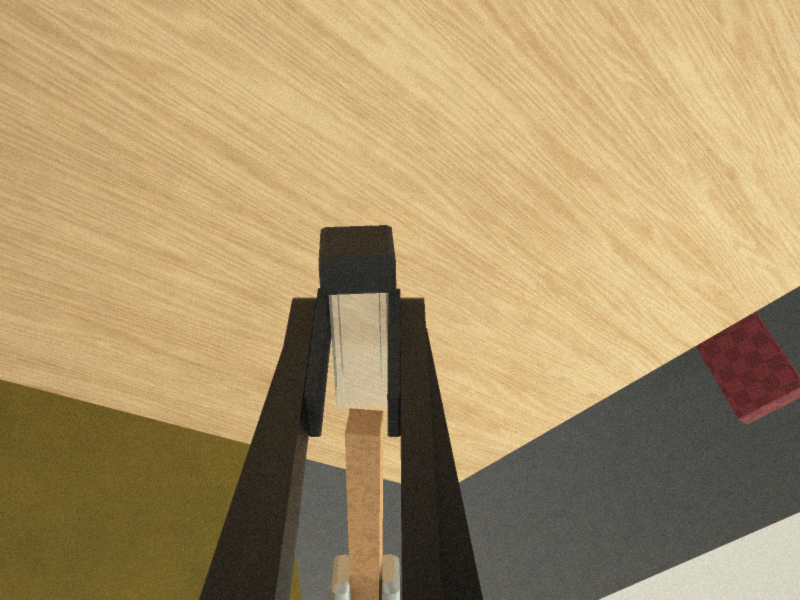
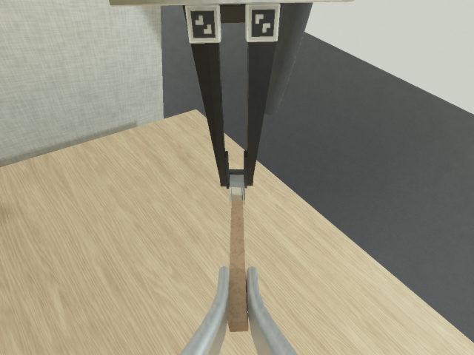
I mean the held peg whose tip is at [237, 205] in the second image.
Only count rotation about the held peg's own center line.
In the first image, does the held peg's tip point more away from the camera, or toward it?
toward
